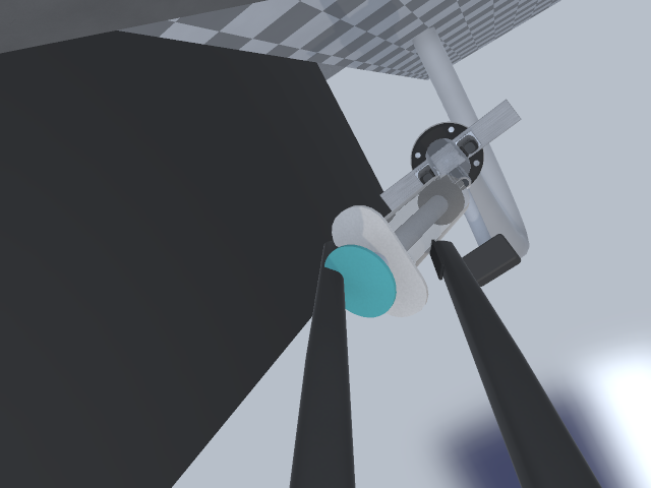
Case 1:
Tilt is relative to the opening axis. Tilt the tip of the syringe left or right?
Left
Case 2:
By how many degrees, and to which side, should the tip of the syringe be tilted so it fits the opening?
33° to the left
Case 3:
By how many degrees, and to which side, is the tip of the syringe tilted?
33° to the right
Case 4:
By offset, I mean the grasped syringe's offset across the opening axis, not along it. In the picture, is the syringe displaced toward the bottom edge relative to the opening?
No
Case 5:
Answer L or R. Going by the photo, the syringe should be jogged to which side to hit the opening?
R
